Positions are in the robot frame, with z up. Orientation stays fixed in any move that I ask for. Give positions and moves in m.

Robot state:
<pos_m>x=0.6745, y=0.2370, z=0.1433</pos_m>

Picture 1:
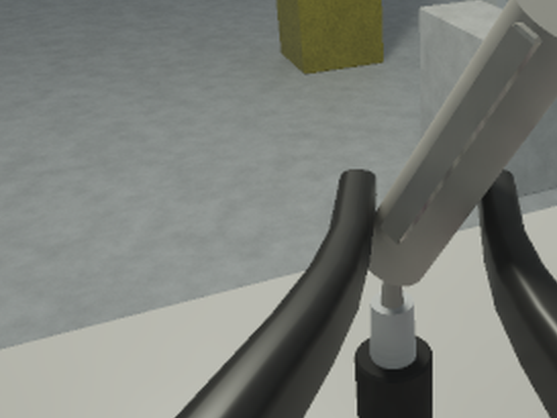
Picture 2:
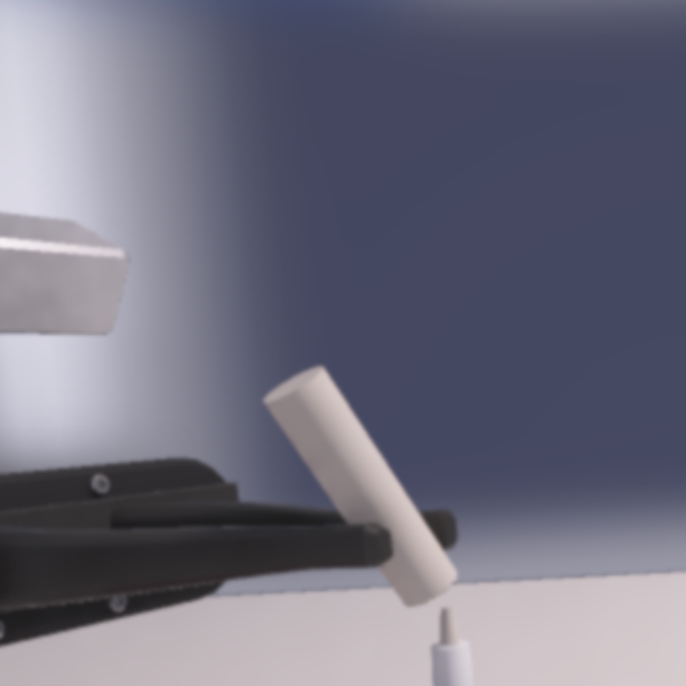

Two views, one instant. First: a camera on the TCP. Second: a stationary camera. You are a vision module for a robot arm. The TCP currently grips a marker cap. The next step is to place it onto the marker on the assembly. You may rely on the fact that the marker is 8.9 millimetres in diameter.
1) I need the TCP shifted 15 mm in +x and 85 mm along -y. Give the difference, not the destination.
x=0.0150, y=-0.0850, z=0.0000
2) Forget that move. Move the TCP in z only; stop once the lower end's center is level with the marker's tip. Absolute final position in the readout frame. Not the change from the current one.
x=0.6745, y=0.2370, z=0.1393
